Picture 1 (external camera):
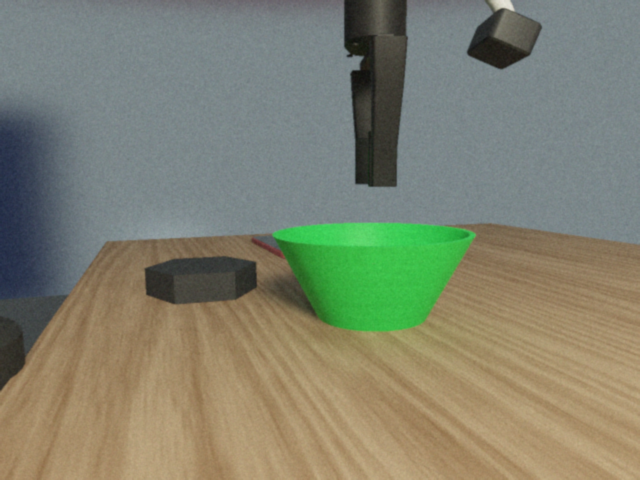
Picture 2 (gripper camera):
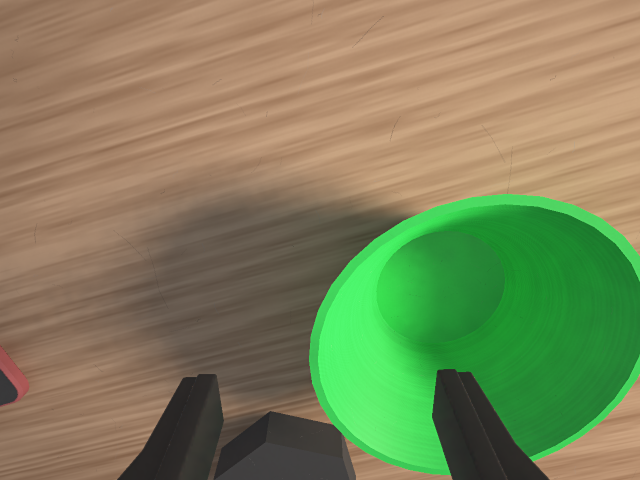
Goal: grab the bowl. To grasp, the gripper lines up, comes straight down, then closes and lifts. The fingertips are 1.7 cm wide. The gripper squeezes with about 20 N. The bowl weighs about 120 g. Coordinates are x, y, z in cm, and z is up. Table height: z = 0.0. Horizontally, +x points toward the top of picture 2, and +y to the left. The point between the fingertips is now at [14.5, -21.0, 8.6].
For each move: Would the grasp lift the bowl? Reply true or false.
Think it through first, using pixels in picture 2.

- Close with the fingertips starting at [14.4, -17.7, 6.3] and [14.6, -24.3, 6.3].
Open fingertips: [235, 350] and [416, 346]
Their height above the table: 6.3 cm
Way in: clear.
Between the pads: nothing. They close 0.6 cm short of it.
Answer: false
